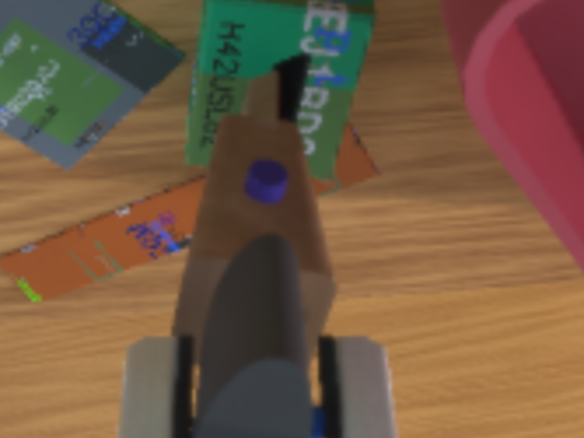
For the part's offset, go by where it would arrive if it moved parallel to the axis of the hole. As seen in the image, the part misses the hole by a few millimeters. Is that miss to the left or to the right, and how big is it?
To the left, 5.4 mm
